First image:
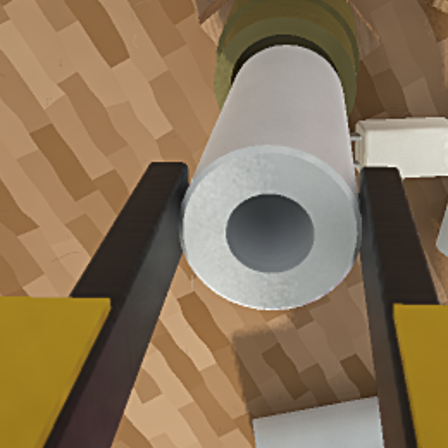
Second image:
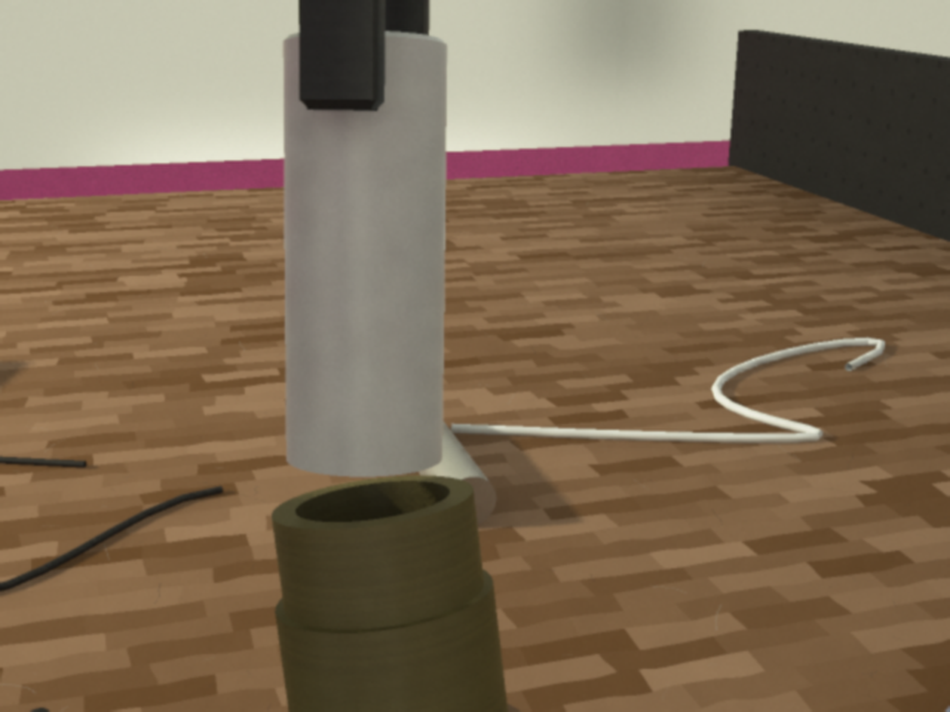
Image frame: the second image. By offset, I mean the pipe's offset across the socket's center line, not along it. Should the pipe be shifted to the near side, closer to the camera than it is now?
No
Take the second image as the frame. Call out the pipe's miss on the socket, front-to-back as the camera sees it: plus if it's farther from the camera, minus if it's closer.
-1.0 mm
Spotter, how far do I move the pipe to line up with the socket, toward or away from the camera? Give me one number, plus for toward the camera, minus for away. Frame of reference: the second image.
-1.0 mm
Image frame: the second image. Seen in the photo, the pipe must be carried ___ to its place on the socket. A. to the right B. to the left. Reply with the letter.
A
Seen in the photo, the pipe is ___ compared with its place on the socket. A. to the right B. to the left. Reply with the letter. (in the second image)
B
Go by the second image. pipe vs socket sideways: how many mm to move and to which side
0.6 mm, right
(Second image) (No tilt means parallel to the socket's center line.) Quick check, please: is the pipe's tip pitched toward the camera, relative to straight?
No
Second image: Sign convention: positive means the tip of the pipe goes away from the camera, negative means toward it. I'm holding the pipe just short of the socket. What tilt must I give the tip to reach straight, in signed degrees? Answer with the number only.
-2
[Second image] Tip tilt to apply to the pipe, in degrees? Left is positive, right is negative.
-7°
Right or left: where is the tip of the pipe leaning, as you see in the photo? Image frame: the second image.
left
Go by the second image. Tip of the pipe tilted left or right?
Left
